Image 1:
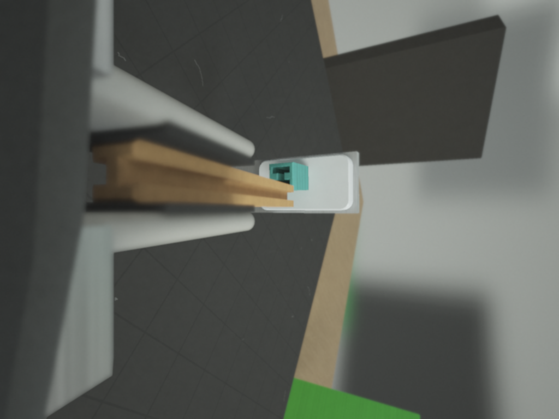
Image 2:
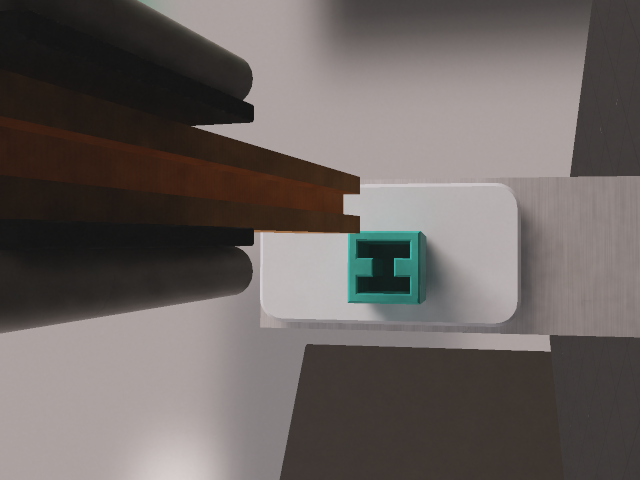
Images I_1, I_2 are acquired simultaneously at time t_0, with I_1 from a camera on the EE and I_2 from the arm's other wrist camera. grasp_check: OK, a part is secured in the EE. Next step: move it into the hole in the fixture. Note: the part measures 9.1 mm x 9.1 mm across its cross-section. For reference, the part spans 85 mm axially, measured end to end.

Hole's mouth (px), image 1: (280, 176)
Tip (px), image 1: (284, 196)
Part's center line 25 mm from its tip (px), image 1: (262, 193)
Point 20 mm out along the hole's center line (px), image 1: (259, 173)
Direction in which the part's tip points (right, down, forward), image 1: [0.32, 0.00, 0.95]
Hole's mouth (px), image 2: (383, 267)
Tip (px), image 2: (334, 205)
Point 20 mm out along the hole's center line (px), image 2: (369, 266)
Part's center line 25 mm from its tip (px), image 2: (277, 197)
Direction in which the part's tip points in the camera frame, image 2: [0.32, 0.00, 0.95]
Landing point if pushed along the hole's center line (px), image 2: (344, 211)
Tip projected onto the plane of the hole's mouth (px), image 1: (294, 196)
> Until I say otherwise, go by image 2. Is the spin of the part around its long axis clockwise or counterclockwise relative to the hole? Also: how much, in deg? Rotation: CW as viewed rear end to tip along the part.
0°
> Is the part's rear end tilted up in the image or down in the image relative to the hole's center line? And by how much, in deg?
2° down
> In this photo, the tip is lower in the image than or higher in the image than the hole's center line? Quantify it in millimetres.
10.1 mm higher
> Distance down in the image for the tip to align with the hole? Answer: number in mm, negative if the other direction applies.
10.1
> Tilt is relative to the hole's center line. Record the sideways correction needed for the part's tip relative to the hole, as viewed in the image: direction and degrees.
Left, 8°
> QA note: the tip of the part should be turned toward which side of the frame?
Left
